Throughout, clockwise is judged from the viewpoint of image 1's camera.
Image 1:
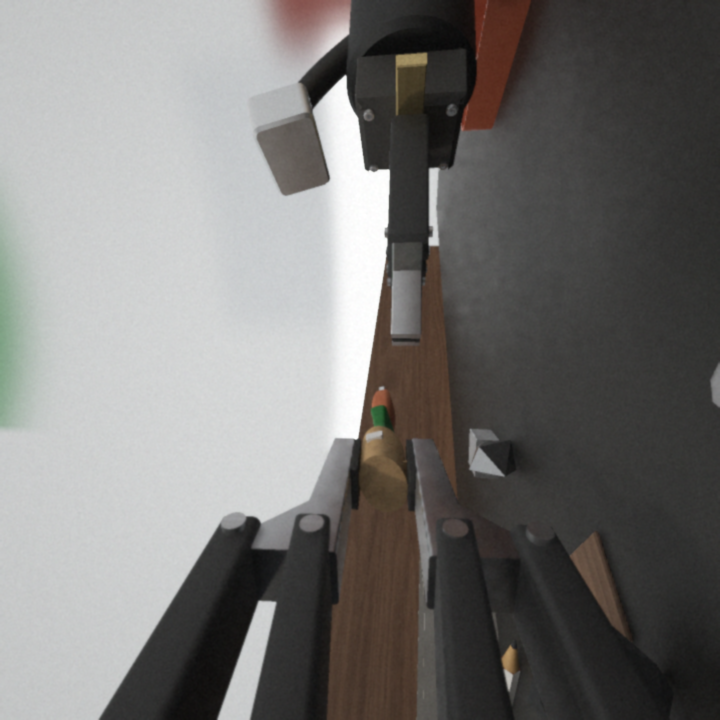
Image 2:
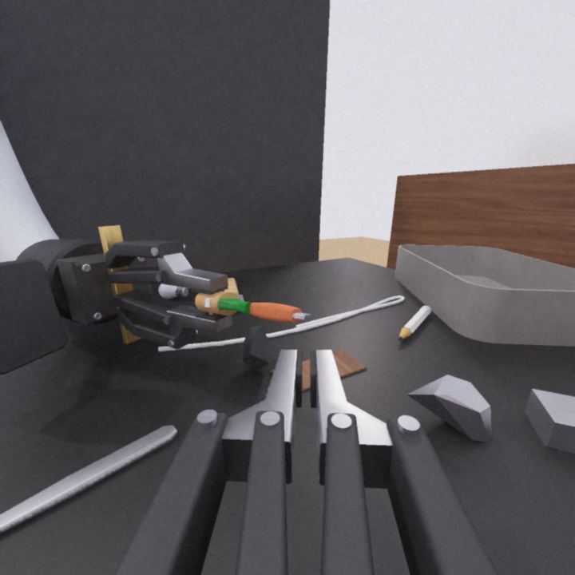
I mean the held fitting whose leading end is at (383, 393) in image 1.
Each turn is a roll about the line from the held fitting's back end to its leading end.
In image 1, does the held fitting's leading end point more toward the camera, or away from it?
away
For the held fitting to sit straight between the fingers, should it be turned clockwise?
yes
